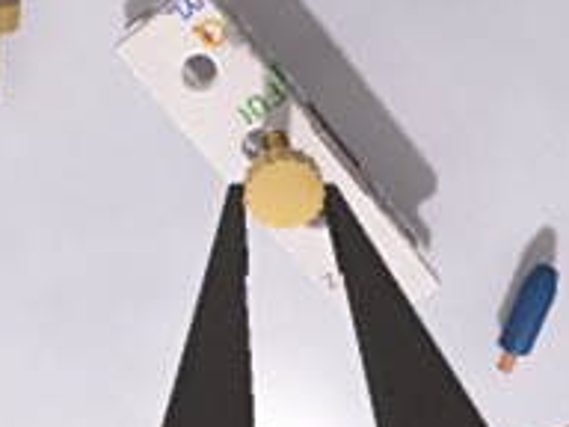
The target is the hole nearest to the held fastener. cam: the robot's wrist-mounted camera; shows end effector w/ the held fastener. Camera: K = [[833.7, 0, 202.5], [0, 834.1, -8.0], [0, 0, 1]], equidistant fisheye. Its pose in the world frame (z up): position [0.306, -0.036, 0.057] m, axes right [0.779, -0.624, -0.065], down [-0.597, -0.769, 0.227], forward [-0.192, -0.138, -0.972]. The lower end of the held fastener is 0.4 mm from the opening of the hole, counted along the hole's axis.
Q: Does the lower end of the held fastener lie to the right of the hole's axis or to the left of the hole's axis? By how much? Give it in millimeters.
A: right, 4 mm
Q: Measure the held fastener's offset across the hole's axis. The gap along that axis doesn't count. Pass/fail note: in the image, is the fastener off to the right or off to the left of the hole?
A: Off to the right
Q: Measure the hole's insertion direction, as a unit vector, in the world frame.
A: [0.00, 0.00, -1.00]
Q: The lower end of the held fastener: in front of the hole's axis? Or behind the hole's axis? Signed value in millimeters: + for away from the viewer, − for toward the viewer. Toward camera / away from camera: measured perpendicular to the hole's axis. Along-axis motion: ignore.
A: -1
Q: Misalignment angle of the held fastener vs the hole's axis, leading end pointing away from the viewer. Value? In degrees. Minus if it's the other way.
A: -2
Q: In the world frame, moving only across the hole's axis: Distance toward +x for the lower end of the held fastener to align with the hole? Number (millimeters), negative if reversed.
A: -4
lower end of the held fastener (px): [276, 142]
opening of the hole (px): [260, 144]
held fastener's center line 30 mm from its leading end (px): [285, 195]
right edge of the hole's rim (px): [277, 144]
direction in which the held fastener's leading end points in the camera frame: [0.01, -0.25, 0.97]
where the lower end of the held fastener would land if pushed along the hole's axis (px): [276, 141]
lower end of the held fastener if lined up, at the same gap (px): [260, 145]
